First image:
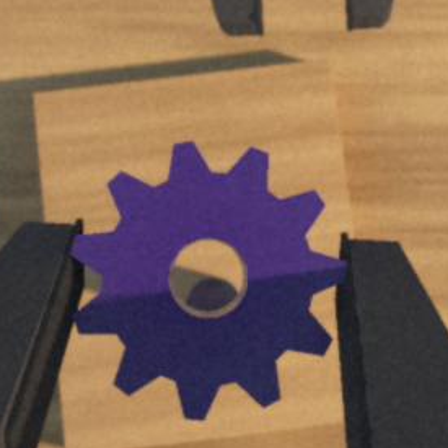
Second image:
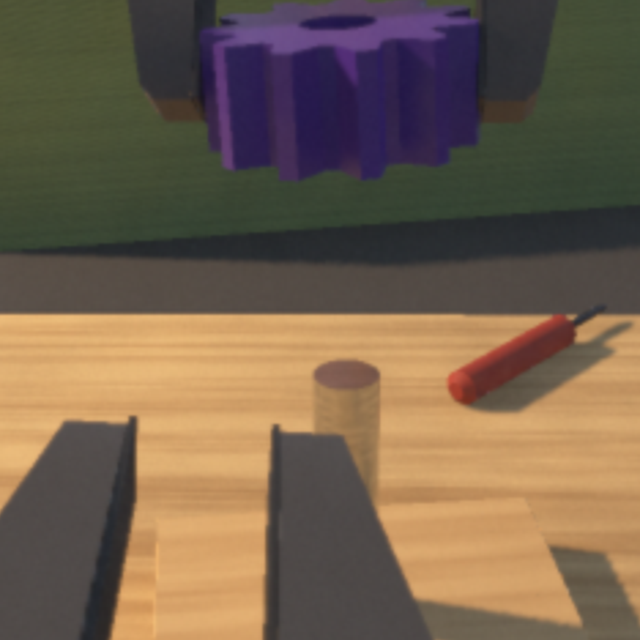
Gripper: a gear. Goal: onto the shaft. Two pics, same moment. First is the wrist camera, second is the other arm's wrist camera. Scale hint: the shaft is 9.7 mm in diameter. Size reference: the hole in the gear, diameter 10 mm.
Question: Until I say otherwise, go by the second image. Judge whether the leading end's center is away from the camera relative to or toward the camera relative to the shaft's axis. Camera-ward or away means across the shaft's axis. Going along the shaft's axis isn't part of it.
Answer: toward

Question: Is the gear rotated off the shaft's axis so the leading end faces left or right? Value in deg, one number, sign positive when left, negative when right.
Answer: -2

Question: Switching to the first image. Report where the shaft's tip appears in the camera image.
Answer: x=213, y=305

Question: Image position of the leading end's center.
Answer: x=207, y=275

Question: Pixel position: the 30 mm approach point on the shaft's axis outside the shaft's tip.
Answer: x=207, y=311

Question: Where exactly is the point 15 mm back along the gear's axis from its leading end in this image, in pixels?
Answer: x=208, y=277

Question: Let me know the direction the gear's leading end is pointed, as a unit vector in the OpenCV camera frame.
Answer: [-0.06, 0.13, 0.99]

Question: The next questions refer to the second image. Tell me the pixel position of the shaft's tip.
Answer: x=346, y=374

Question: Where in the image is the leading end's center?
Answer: x=343, y=140

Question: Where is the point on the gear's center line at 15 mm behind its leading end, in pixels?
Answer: x=338, y=25

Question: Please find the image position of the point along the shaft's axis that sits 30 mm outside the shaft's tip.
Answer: x=345, y=177

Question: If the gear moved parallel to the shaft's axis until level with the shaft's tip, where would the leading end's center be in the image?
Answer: x=344, y=391

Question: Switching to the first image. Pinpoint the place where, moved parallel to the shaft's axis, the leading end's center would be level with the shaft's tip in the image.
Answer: x=215, y=275

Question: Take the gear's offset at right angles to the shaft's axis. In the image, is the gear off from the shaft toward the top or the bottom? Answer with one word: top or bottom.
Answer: top

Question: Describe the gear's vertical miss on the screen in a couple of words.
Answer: Too far up
